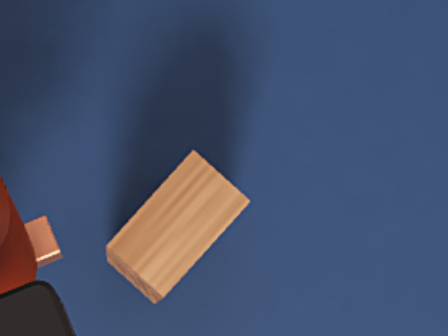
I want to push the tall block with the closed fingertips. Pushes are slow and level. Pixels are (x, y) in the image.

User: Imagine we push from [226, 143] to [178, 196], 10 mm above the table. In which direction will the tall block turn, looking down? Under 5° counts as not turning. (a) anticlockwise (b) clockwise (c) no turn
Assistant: a
